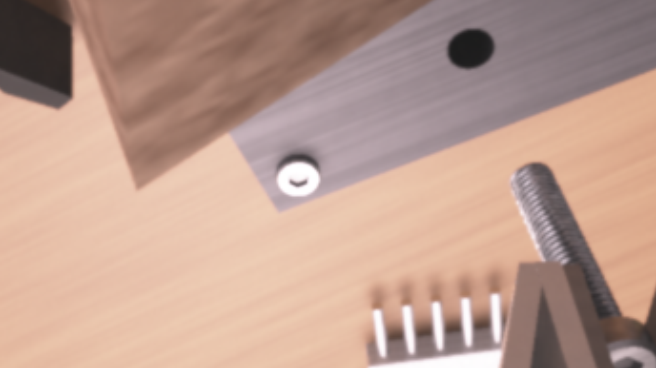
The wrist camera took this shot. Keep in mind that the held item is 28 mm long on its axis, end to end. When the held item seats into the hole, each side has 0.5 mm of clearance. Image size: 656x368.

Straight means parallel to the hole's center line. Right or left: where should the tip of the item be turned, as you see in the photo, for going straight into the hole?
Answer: right
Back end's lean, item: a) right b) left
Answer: a
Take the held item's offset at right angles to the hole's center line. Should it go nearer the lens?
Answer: Yes
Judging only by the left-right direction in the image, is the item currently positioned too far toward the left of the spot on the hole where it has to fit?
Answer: No
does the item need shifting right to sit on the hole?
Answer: no
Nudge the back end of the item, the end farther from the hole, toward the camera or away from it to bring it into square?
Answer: Toward the camera
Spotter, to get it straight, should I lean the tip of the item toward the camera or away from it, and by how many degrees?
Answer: Away from the camera, 3°
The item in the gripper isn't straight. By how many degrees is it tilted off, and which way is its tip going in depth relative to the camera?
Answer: 3°, tip toward the camera
